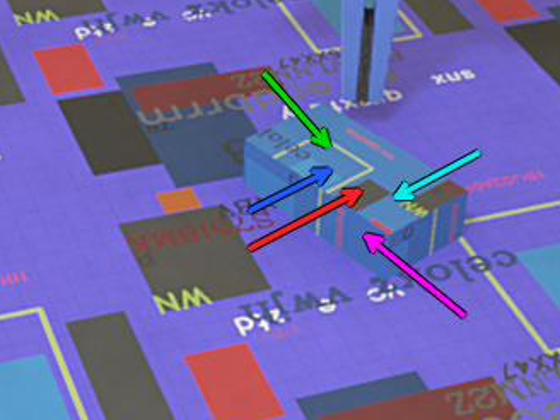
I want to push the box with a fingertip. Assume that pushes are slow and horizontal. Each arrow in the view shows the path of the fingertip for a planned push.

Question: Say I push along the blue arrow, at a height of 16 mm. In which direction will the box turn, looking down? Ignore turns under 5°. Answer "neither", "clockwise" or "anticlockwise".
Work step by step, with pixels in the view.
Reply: The push goes from (250, 210) to (328, 171).
In the view, it goes mostly right.
The center of mass is at (352, 187). Projected to the push's height, it's at (353, 178).
The push's line passes above the center of mass.
Pushing right, above the center of mass, turns it clockwise.
Answer: clockwise
